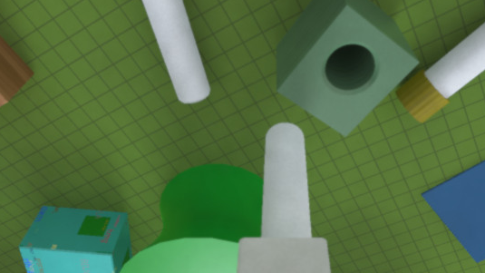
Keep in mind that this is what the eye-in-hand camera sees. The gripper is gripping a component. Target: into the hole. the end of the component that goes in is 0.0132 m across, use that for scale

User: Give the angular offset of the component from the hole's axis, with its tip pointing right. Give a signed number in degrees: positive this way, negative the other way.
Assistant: 0
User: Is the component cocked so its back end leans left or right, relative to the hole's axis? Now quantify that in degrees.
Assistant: 0 degrees
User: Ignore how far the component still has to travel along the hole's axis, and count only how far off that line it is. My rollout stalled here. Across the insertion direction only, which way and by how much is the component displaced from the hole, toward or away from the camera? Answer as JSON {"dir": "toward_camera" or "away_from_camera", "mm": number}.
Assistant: {"dir": "away_from_camera", "mm": 21.1}
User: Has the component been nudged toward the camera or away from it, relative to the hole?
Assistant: Away from it
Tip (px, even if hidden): (284, 137)
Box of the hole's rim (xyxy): [325, 45, 375, 92]
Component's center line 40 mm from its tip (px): (285, 215)
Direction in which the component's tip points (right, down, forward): [0.04, -0.61, 0.79]
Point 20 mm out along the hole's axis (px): (359, 100)
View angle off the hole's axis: 26 degrees
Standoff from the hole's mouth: 0.2 mm
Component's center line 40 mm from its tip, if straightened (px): (287, 215)
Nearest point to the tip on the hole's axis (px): (350, 69)
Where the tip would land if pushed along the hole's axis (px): (284, 137)
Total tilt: 0 degrees
